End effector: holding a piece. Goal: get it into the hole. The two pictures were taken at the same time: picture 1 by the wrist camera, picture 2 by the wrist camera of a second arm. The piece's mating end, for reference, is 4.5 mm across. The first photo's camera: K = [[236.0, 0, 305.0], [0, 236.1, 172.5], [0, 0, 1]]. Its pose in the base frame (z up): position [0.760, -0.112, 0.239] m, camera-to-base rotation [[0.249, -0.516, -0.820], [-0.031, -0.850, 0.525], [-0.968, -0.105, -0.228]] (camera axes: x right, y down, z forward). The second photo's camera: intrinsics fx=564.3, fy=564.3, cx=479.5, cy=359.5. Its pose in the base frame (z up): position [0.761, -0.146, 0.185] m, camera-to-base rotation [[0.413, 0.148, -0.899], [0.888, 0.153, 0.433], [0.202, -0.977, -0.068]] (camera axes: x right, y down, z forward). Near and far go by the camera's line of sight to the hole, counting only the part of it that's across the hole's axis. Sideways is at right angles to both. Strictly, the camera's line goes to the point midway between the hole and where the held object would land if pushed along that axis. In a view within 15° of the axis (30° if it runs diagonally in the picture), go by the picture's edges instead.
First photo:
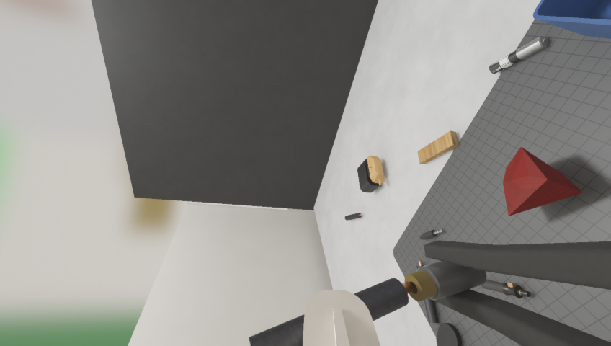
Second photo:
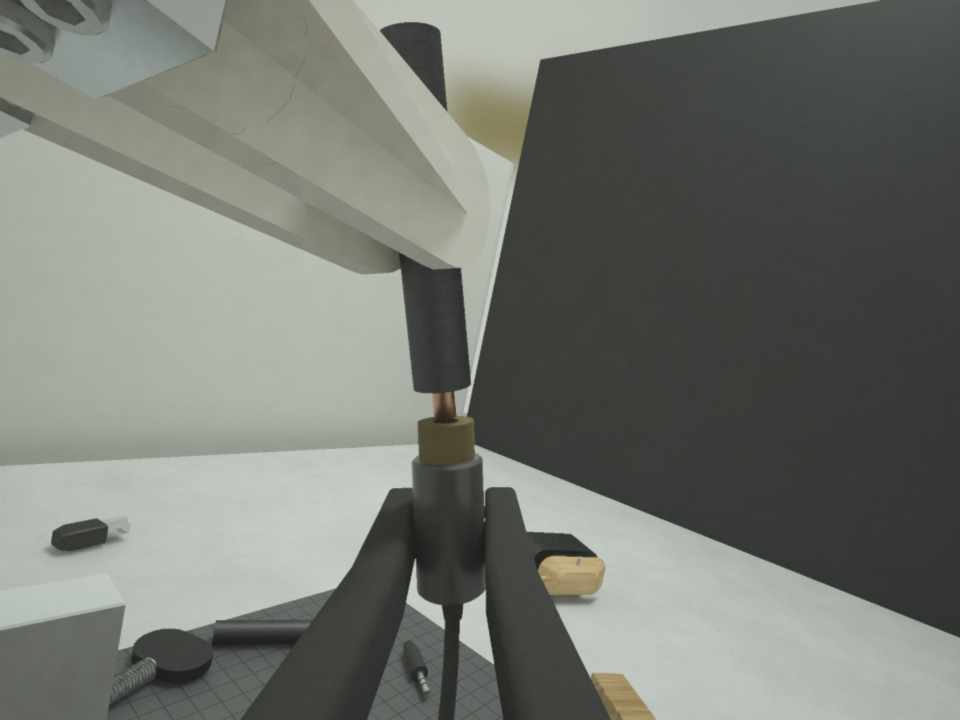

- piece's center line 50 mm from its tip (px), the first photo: (306, 332)
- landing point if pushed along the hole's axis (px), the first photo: (410, 286)
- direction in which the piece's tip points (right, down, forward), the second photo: [0.08, 0.98, 0.18]
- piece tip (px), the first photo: (409, 286)

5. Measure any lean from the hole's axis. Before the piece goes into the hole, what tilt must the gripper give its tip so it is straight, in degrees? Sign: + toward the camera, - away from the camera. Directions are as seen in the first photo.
+3°

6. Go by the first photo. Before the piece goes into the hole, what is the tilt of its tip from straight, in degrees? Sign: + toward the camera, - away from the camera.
-3°
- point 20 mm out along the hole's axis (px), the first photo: (373, 300)
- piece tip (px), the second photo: (445, 417)
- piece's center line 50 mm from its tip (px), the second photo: (420, 154)
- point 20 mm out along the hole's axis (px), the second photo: (441, 318)
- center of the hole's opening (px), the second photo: (445, 420)

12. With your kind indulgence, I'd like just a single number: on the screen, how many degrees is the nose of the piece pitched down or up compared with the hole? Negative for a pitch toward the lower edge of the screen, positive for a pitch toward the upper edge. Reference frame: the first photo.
+5°

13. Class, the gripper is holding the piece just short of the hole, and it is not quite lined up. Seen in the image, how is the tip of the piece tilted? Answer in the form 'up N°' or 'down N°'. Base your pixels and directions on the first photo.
up 5°

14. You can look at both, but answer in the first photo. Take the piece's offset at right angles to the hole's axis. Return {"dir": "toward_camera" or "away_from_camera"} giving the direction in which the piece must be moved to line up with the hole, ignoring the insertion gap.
{"dir": "toward_camera"}

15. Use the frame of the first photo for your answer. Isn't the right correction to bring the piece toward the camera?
Yes
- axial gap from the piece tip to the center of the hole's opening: 0.000 m

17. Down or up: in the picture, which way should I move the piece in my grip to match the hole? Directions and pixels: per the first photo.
down

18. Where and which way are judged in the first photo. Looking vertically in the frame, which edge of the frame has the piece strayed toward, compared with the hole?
The top edge
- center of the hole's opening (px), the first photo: (413, 287)
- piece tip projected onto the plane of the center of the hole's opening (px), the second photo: (445, 418)
